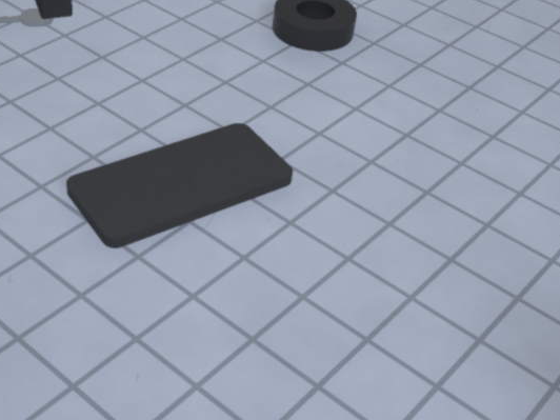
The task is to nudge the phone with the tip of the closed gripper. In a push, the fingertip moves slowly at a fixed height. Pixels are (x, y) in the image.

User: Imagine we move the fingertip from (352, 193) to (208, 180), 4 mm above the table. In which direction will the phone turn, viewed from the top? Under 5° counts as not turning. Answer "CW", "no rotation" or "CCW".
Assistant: CCW
